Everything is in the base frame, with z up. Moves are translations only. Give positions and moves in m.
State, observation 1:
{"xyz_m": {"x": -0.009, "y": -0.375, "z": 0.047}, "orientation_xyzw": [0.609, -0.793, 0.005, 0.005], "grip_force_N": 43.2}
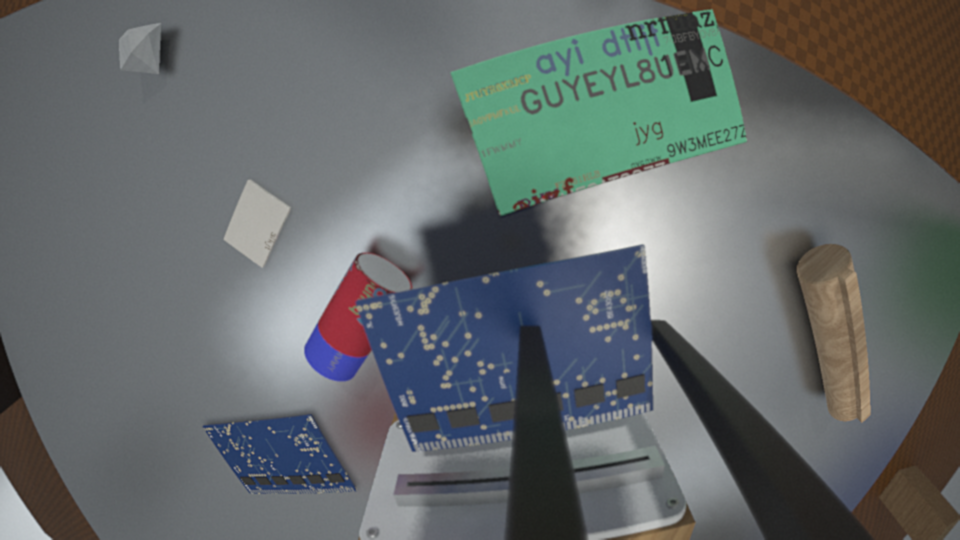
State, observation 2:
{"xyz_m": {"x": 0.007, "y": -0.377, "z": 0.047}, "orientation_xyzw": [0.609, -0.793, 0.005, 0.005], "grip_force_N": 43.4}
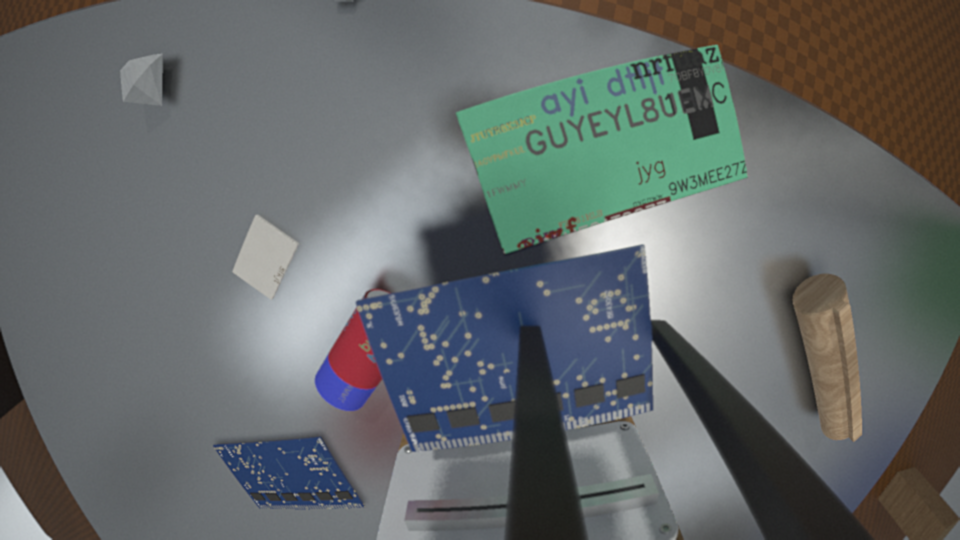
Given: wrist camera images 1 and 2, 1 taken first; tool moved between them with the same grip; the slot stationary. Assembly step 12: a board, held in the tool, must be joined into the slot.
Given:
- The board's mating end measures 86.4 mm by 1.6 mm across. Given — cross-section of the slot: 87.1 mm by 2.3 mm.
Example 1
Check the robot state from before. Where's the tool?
{"x": 0.007, "y": -0.377, "z": 0.047}
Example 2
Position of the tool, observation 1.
{"x": -0.009, "y": -0.375, "z": 0.047}
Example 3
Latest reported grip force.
43.4 N
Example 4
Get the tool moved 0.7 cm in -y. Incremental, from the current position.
{"x": 0.000, "y": -0.007, "z": 0.000}
